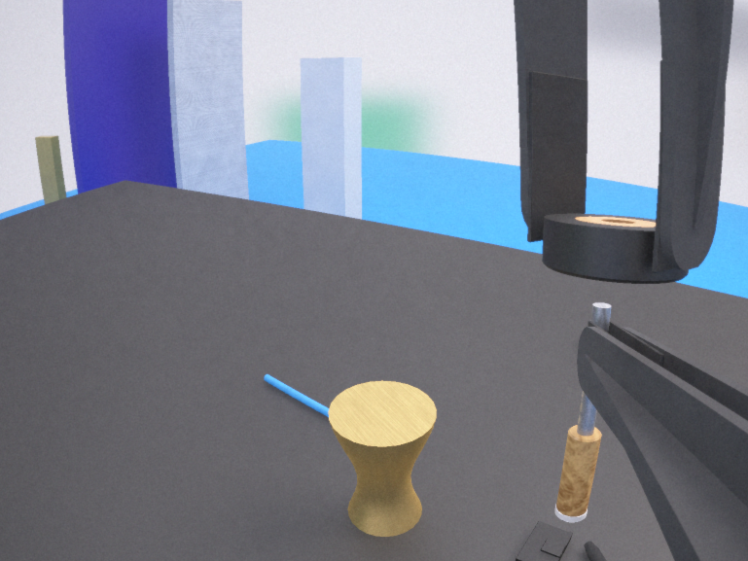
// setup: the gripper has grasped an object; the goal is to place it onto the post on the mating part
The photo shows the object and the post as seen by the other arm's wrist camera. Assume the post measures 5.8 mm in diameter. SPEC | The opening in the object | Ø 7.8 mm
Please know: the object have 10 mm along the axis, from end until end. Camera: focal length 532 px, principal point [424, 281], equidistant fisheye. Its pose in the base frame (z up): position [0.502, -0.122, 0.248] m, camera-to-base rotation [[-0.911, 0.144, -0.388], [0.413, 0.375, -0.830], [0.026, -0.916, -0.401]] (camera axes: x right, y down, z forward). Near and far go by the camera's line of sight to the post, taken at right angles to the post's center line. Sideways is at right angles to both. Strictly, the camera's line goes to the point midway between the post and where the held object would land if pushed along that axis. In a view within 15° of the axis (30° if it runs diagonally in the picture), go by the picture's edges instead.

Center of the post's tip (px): [602, 305]
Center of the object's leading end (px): [614, 268]
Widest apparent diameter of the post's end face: 19 px
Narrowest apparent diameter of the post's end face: 5 px
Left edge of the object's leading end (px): [542, 262]
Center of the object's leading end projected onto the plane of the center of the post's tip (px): [605, 353]
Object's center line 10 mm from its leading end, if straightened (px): [618, 223]
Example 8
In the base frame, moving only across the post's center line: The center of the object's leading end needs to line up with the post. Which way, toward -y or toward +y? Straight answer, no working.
-y
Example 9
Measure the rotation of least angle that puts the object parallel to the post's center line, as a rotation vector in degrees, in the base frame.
[-2, 1, 0]
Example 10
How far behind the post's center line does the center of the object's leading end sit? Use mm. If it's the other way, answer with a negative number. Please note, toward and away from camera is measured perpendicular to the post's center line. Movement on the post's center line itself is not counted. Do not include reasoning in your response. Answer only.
-40.2
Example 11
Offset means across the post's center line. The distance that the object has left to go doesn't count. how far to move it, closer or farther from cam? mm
farther, 40.2 mm
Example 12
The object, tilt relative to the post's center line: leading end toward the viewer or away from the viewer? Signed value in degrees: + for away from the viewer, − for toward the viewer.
-2
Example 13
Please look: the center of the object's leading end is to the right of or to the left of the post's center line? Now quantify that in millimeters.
Right, 2.4 mm
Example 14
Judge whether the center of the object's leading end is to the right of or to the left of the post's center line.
Right
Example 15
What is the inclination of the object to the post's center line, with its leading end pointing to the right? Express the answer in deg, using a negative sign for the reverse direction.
1
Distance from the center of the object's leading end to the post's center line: 40.3 mm
